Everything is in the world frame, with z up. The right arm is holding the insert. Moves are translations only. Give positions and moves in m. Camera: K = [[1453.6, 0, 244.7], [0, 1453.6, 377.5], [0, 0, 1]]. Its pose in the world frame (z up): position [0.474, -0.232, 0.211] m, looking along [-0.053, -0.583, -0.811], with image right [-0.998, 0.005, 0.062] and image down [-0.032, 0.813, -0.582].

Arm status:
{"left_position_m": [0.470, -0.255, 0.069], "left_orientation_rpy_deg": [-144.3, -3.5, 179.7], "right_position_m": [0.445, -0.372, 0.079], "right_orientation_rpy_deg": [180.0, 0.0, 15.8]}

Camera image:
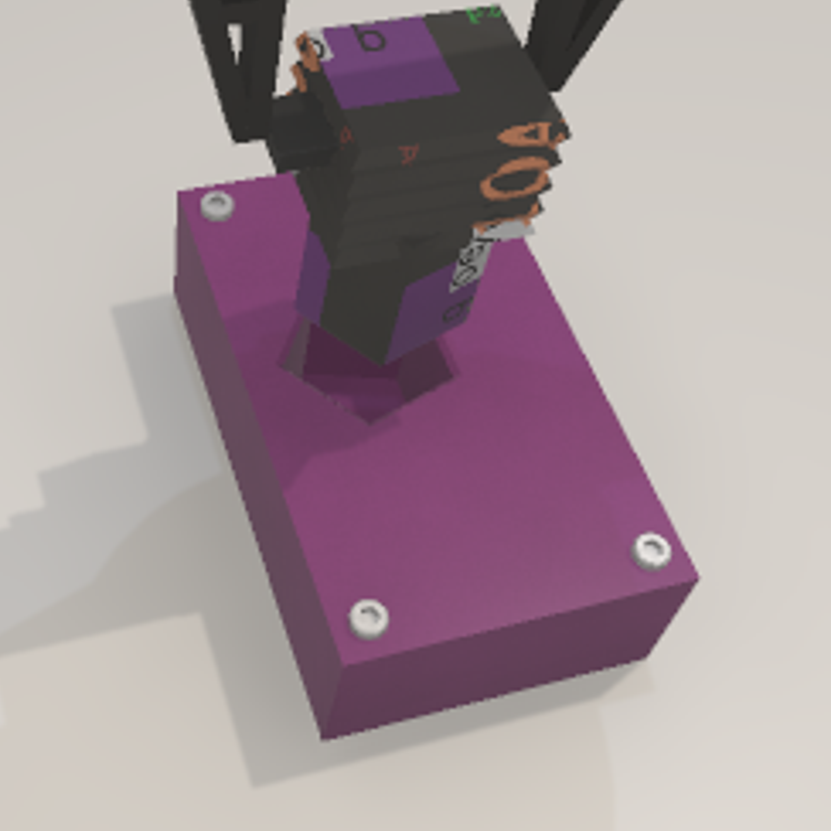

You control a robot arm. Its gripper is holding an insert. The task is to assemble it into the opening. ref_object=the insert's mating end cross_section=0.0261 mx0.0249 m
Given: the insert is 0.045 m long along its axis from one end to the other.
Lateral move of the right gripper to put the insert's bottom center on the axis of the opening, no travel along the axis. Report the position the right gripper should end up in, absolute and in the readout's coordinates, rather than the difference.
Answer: [0.445, -0.372, 0.079]
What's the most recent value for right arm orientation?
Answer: [180.0, 0.0, 15.8]
